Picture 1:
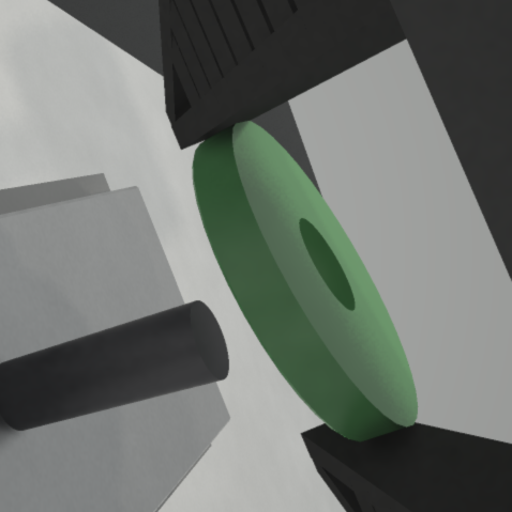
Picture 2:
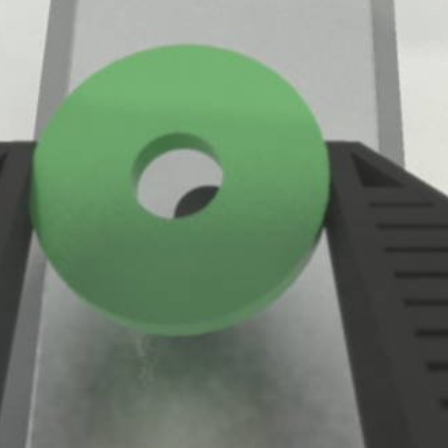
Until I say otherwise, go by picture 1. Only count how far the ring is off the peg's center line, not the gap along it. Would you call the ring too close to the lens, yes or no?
Yes
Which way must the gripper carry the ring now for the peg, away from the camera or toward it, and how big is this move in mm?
Away from the camera, 0.6 mm.
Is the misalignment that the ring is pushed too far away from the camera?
No
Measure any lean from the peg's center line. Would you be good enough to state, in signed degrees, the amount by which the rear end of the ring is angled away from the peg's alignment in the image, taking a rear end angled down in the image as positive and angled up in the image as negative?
-8°
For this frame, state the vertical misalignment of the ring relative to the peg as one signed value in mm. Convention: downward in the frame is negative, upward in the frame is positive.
+3.2 mm
